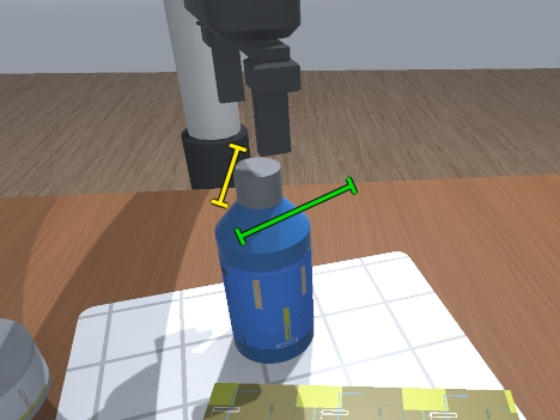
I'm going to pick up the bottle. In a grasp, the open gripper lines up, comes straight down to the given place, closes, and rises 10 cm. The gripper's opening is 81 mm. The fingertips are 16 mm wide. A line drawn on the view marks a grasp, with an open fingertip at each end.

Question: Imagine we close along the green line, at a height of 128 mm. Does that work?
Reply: No.
